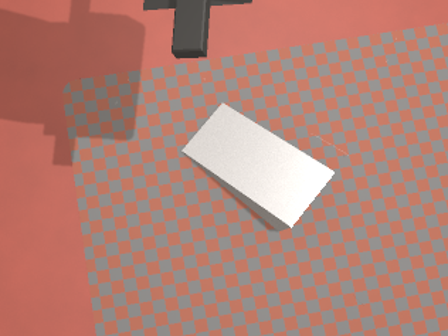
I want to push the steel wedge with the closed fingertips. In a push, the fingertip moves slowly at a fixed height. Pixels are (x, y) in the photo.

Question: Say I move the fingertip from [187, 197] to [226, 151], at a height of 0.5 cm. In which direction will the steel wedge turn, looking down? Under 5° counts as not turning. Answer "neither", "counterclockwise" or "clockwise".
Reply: clockwise
